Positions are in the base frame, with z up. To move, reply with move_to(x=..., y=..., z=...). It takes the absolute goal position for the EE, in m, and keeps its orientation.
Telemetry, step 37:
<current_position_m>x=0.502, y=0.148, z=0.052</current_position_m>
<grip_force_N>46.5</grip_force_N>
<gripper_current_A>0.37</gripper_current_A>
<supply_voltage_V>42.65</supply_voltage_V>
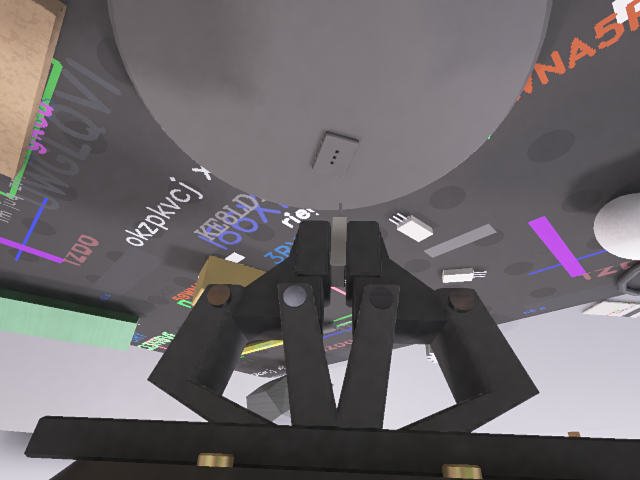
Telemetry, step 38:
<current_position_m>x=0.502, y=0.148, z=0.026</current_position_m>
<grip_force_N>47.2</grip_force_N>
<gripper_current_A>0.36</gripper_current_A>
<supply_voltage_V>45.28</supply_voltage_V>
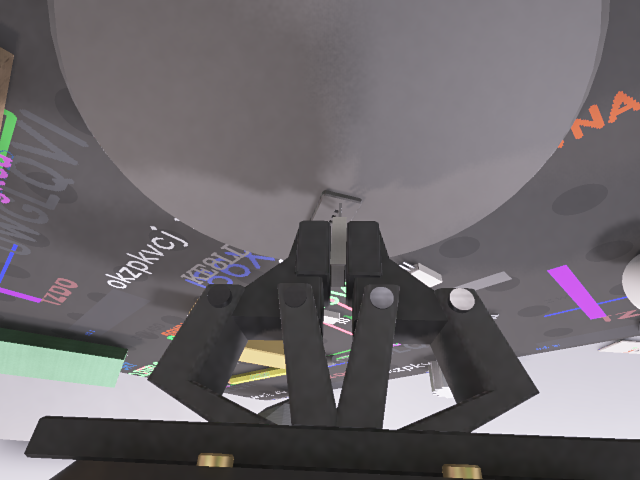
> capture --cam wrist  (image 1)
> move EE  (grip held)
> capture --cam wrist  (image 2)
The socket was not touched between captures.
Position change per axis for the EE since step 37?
x=0.000, y=0.000, z=-0.026

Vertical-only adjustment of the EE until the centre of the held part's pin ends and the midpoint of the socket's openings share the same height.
move_to(x=0.502, y=0.148, z=0.024)

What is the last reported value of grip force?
47.2 N
